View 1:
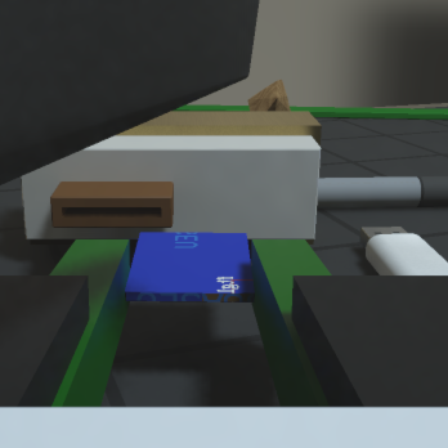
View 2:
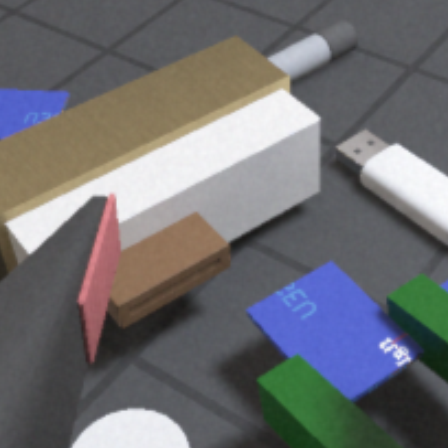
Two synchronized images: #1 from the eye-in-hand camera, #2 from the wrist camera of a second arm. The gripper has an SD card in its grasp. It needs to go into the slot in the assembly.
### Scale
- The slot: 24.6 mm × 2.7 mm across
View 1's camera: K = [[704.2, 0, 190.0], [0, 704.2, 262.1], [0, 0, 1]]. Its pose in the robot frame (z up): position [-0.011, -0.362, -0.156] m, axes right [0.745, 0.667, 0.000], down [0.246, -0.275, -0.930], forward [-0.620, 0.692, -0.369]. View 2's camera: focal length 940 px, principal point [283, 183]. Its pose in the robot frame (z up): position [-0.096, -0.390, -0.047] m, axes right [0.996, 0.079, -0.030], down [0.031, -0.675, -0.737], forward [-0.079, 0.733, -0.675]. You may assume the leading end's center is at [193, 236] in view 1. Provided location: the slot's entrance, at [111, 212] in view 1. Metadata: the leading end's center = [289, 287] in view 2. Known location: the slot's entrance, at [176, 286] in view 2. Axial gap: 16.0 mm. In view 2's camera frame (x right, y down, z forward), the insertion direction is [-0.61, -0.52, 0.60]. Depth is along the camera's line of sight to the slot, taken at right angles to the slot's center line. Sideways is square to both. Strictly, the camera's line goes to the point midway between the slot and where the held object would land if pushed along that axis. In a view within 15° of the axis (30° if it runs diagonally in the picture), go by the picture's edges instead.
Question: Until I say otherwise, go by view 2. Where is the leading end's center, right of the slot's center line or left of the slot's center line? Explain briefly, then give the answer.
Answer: Leading end at [289, 287], slot at [176, 286]
Gap along the axis ≈ 16.0 mm
Pushed straight in, it lands at [248, 247]
Its miss has a component of 78.3 px right
Scale that way ≈ 4.33 px/mm
Offset = 78.3 / 4.33 = 18.1 mm
Final answer: Right
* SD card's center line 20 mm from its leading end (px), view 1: [191, 271]
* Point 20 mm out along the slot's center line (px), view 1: [102, 239]
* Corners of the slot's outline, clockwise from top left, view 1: [61, 207], [161, 207], [161, 217], [62, 217]
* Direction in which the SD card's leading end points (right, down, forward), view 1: [0.02, -0.38, 0.92]
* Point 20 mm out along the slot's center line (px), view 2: [226, 340]
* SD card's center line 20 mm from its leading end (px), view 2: [344, 344]
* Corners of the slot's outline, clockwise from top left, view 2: [129, 308], [220, 257], [221, 264], [131, 316]
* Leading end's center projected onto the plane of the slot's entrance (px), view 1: [193, 215]

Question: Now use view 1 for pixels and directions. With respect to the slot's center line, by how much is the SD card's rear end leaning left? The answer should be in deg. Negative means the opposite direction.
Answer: 1

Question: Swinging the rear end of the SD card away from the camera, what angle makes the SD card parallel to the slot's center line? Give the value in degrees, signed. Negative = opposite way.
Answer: -1
